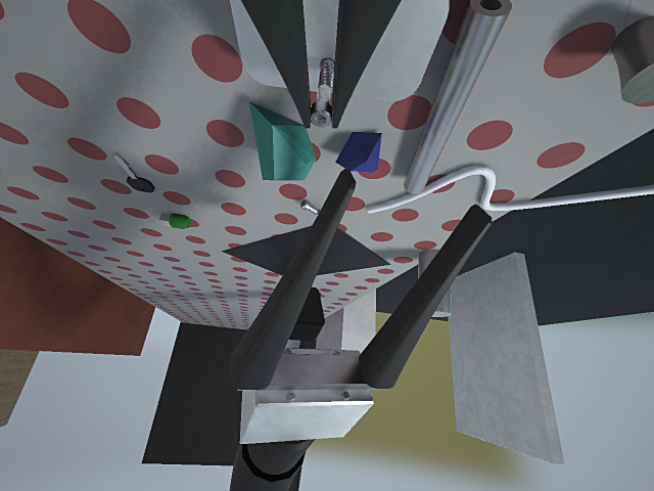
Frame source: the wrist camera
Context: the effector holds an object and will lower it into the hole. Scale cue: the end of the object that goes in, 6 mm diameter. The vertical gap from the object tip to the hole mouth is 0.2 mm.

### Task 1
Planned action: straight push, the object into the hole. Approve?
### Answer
Yes. It's lined up and straight, so slide it straight in.
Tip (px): [327, 64]
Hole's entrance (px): [327, 65]
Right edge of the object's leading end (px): [333, 65]
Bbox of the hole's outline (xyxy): [319, 57, 335, 73]
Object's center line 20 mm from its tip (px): [323, 96]
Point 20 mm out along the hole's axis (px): [323, 97]
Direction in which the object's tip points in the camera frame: [0.09, -0.92, 0.39]
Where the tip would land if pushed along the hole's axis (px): [327, 64]
